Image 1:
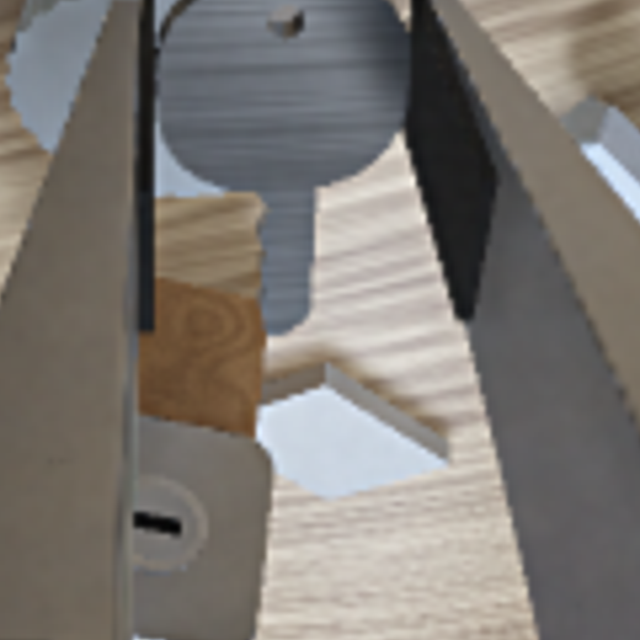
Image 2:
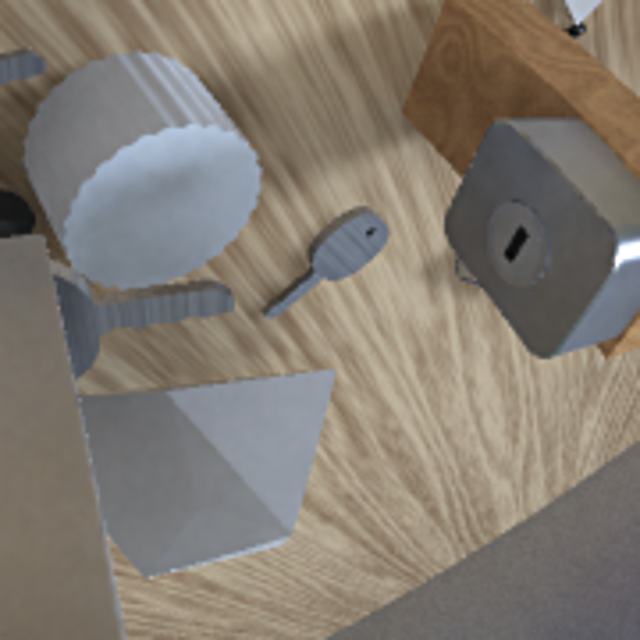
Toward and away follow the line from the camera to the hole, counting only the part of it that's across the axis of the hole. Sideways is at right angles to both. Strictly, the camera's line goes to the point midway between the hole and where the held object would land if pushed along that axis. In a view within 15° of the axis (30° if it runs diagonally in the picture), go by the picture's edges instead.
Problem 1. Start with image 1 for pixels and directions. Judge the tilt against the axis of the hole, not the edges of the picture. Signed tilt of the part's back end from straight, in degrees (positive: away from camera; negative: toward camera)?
+9.6°
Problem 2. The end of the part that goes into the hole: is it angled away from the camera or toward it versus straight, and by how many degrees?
Toward the camera, 9.6°
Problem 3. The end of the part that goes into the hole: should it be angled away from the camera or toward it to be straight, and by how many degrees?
Away from the camera, 9.6°
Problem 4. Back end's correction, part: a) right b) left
a
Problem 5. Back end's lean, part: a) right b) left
b
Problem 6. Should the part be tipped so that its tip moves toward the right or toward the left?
Its tip should move toward the left.
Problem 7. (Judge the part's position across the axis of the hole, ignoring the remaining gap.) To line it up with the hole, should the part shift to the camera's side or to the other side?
the other side
